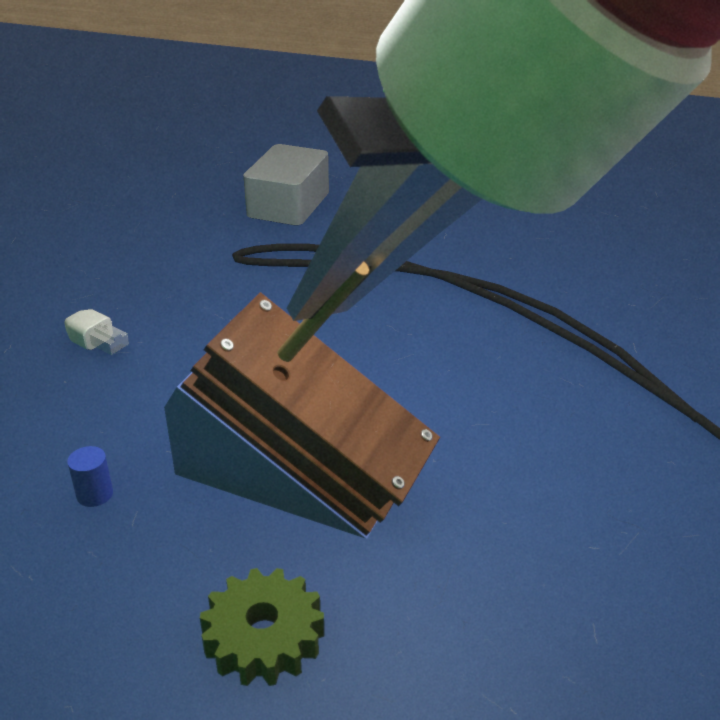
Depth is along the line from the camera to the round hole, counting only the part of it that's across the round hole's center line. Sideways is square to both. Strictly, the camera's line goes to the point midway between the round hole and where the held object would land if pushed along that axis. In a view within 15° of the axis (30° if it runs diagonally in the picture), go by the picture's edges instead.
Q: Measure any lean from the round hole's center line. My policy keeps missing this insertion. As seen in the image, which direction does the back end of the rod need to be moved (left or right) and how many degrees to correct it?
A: Left, 3 degrees
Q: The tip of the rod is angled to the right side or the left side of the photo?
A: It is angled to the left side.
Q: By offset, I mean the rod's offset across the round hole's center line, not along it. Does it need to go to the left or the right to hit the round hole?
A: right
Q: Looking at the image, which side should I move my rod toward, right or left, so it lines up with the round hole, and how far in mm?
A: Right, 3 mm
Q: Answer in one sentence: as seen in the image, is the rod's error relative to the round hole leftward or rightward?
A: Its error is leftward.
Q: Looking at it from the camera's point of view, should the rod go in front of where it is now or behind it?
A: behind
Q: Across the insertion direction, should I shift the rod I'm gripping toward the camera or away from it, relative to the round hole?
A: I should shift it away from the camera.
